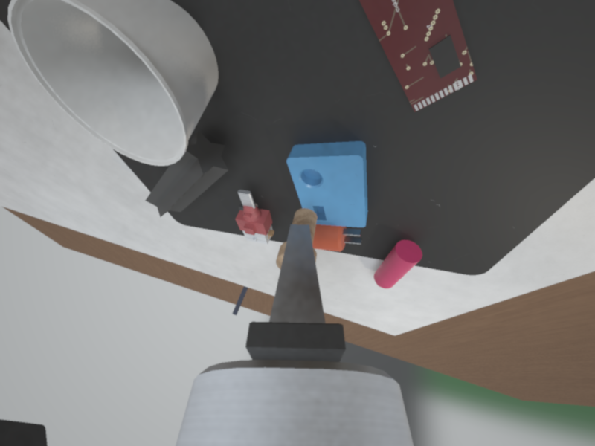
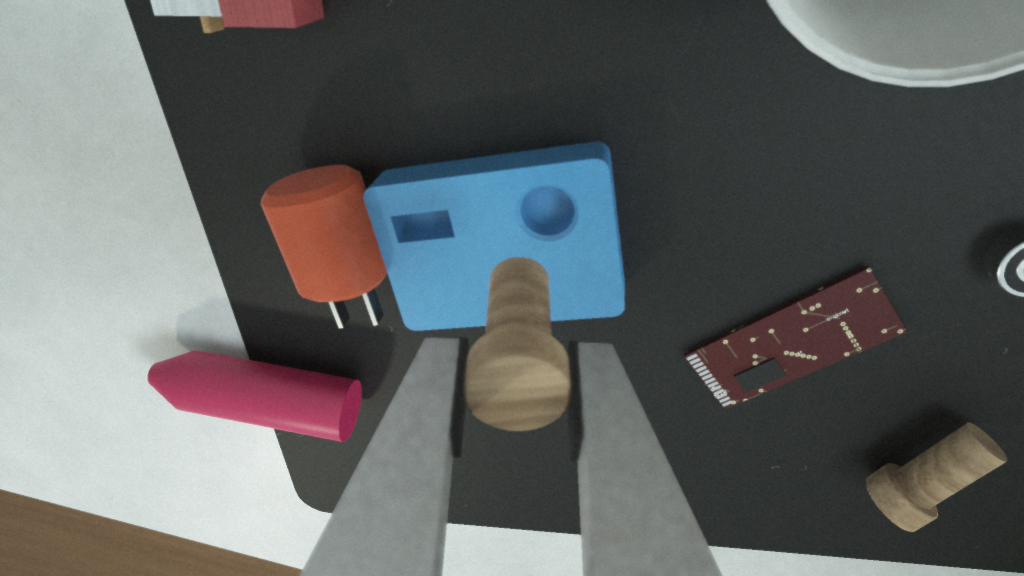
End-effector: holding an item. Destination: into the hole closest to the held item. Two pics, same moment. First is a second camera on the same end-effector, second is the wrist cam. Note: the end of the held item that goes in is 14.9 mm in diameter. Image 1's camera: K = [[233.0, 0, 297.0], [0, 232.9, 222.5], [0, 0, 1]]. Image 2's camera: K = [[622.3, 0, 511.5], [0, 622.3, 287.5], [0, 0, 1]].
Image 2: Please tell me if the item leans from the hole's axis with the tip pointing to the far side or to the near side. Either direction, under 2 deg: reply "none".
Near side
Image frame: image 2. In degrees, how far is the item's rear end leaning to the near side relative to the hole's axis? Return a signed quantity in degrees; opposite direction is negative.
-4.4
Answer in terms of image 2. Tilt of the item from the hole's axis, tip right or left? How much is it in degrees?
Left, 8.6 deg
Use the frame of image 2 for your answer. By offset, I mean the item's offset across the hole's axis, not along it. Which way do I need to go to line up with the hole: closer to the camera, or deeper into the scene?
Closer to the camera.
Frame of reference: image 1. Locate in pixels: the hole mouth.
(310, 179)
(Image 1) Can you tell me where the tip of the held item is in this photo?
(305, 216)
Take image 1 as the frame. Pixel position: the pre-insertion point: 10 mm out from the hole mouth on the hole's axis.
(307, 188)
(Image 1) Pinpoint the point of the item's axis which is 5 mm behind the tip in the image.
(304, 222)
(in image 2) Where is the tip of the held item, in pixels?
(519, 281)
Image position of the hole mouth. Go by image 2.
(546, 213)
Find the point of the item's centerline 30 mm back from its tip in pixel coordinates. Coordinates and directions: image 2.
(517, 366)
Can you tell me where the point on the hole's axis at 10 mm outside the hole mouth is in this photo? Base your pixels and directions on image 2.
(543, 228)
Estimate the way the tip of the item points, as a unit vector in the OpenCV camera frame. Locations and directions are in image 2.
[0.02, -0.61, 0.79]
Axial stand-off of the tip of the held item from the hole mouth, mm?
31.8 mm
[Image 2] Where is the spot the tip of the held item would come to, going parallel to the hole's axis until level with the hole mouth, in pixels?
(534, 226)
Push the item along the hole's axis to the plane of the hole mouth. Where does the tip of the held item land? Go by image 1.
(316, 183)
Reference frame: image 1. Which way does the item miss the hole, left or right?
right
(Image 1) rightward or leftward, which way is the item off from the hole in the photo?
rightward
